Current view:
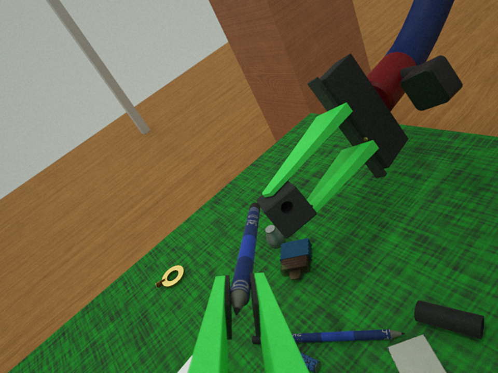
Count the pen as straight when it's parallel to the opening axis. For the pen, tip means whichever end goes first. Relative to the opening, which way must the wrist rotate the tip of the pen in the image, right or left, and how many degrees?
Left, 11 degrees
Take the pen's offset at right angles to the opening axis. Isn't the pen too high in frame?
Yes
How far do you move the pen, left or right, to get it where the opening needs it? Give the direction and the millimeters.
27.9 mm right
